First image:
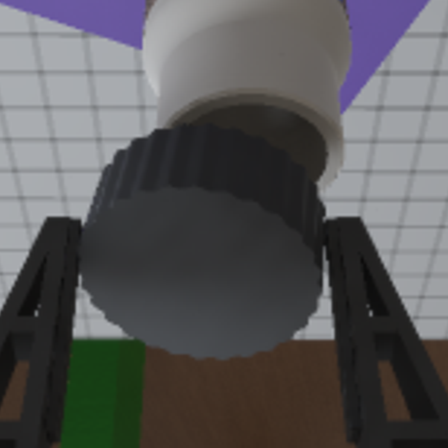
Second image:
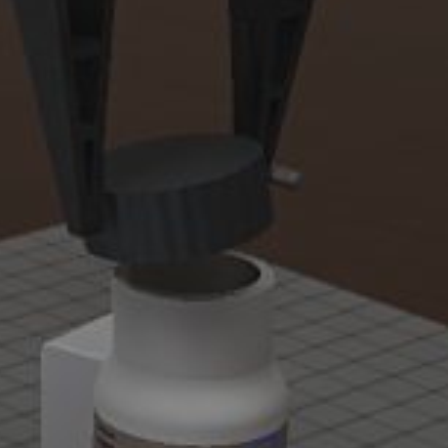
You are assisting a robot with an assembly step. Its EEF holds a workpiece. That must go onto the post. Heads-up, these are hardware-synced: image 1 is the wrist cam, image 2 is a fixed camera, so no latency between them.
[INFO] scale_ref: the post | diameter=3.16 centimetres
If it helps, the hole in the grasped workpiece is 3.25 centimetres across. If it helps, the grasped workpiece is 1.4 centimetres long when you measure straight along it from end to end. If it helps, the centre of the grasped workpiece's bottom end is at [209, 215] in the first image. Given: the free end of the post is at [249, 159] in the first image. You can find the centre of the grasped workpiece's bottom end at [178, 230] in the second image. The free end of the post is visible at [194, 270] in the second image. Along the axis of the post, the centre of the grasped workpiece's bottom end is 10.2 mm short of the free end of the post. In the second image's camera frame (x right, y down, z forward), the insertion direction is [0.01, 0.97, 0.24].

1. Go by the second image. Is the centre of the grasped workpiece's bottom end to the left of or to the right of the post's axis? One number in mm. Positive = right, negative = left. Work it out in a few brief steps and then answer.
Leading end at [178, 230], post at [194, 270]
Gap along the axis ≈ 10.2 mm
Pushed straight on, it lands at [177, 280]
Its miss has a component of 16.9 px left
Scale that way ≈ 5.16 px/mm
Offset = 16.9 / 5.16 = 3.3 mm
Final answer: -3.3
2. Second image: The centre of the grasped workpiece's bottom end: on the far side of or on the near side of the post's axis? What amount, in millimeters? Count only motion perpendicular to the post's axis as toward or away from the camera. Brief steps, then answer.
The second image: leading end at [178, 230], post at [194, 270]
The first image: leading end at [209, 215], post at [249, 159]
Let g be the gap along the axis, d the offset away from the second image's camera, and s the offset to the right in the second image
s ≈ -3.3 mm
In the second image it looks 7.7 mm out along the axis: 0.94 g + 0.33 d = 7.7
In the first image it looks -6.6 mm across the axis (right is positive): 0.74 d + 0.67 s = -6.6
Solving: g = 10.3 mm, d = -5.9 mm
Final answer: Near side, 5.9 mm
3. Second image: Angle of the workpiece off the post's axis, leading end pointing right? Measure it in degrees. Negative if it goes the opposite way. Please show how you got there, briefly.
Leading end at [178, 230]
10 mm back along its center line: [170, 181]
If it were straight, that would be at [179, 181]
The difference has a component of 9.5 px left
At about 5.23 px/mm, that's 9.5 / 5.23 = 1.8 mm
Its rear end leans asin(1.8 / 10) = 10° that way, so its leading end points right
Final answer: +10
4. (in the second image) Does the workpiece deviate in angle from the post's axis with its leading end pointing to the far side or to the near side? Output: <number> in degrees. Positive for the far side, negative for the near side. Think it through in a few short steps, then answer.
Leading end at [178, 230]
10 mm back along its center line: [170, 181]
If it were straight, that would be at [179, 181]
The difference has a component of 0.1 px to the far side
At about 1.56 px/mm, that's 0.1 / 1.56 = 0.1 mm
Its rear end leans asin(0.1 / 10) = 1° that way, so its leading end points to the near side
Final answer: -1
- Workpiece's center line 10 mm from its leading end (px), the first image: [201, 260]
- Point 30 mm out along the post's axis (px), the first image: [253, 314]
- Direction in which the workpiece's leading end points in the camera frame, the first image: [0.13, -0.64, 0.76]
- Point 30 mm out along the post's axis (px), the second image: [198, 124]
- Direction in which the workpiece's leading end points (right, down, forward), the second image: [0.19, 0.96, 0.20]
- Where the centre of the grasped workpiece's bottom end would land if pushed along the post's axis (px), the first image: [210, 167]
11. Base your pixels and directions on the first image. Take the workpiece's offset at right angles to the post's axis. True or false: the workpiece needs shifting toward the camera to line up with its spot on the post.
True
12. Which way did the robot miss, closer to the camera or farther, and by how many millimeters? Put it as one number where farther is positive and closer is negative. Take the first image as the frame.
+1.7 mm
